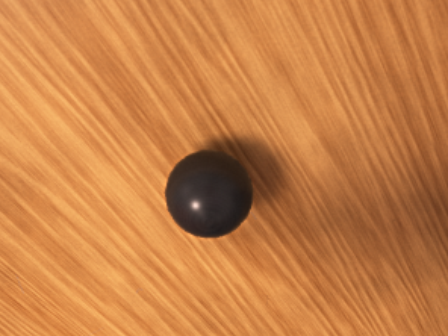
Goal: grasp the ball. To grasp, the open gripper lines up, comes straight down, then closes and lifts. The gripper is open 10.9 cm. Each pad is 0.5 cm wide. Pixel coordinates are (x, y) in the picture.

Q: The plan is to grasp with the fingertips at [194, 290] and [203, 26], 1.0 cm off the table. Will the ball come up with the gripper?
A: Yes.
